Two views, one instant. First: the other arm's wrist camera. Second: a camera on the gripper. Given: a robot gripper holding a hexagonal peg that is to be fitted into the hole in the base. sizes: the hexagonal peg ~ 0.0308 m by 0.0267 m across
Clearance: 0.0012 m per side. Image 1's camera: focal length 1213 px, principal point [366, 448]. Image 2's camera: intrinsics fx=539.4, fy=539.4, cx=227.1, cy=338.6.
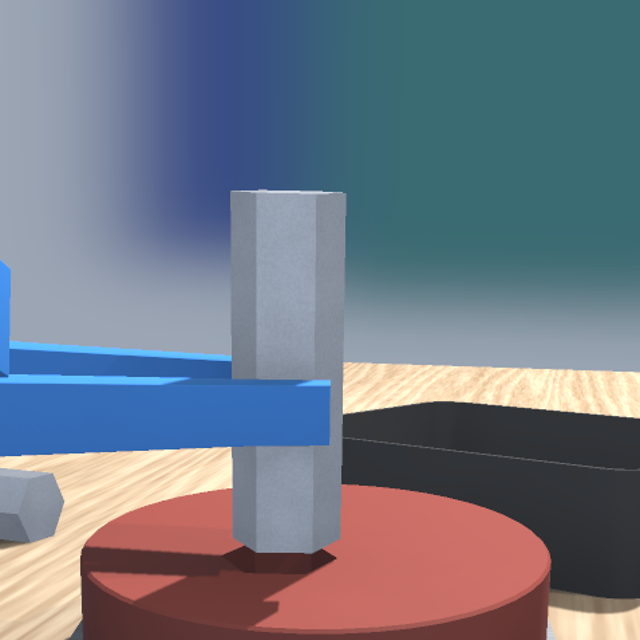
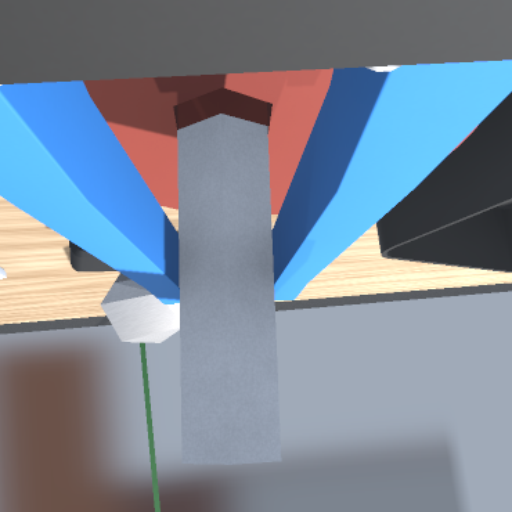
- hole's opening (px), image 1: [279, 556]
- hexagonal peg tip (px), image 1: [286, 538]
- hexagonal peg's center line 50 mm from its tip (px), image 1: [287, 364]
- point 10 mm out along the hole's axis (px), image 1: [279, 523]
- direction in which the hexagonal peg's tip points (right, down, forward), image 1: [-0.02, 0.97, 0.23]
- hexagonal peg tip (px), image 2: [223, 141]
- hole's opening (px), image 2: [223, 120]
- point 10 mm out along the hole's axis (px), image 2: [223, 151]
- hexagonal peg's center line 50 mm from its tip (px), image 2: [227, 299]
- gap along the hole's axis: 5.7 mm
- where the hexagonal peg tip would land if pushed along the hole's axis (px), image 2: [223, 124]
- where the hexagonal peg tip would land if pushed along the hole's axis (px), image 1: [286, 557]
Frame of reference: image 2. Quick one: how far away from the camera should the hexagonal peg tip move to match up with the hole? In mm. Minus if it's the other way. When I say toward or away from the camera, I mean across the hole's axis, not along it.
-2.0
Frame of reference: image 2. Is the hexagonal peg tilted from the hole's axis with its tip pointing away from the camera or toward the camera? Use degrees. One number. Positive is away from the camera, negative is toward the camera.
0.0
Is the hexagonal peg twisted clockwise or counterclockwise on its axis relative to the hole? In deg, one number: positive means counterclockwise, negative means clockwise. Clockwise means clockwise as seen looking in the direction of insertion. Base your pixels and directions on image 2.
2.1
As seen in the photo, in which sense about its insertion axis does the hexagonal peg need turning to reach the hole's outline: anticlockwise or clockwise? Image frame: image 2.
clockwise
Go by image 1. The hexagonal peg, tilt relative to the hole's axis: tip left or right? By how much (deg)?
0.0°
